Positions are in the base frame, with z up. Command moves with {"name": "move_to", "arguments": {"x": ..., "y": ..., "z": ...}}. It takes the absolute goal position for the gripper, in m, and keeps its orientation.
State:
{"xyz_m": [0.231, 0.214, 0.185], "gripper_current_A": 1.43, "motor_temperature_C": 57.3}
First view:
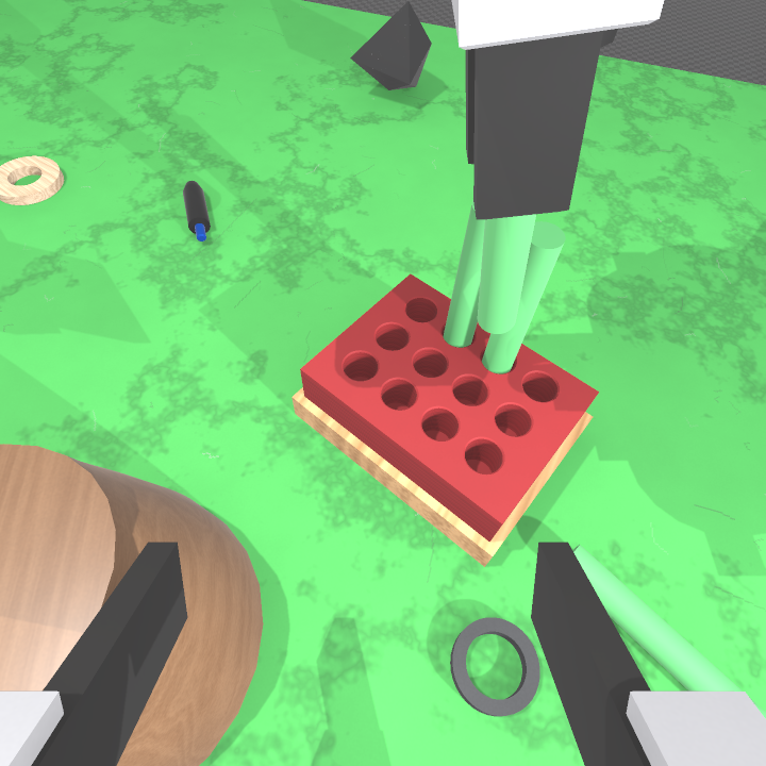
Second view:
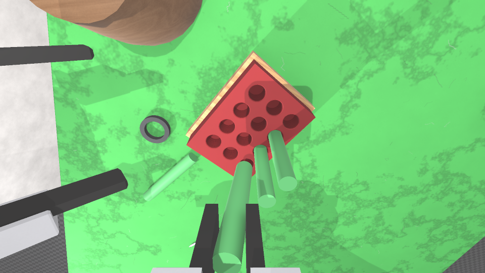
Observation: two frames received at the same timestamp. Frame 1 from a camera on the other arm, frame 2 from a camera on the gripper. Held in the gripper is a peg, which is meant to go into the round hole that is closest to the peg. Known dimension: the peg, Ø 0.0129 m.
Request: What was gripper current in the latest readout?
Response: 1.43 A
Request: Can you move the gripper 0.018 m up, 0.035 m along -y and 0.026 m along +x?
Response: {"name": "move_to", "arguments": {"x": 0.257, "y": 0.179, "z": 0.203}}
